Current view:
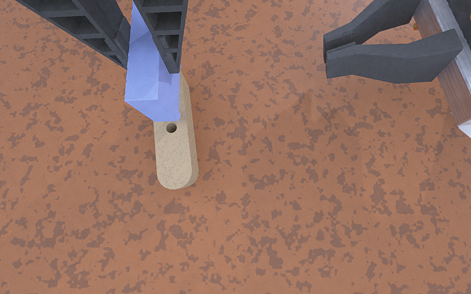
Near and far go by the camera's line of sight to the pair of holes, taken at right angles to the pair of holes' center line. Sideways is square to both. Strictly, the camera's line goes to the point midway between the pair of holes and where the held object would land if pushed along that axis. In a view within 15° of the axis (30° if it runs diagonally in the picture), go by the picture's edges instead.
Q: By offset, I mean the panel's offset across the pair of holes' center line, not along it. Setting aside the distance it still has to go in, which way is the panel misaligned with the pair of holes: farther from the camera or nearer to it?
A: Farther

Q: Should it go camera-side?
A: Yes.

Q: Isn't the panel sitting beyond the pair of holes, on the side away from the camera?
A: Yes

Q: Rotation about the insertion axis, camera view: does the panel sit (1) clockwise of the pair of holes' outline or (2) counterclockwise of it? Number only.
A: 1

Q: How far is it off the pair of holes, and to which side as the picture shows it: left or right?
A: 10 mm to the right

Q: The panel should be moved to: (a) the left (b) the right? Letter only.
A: a
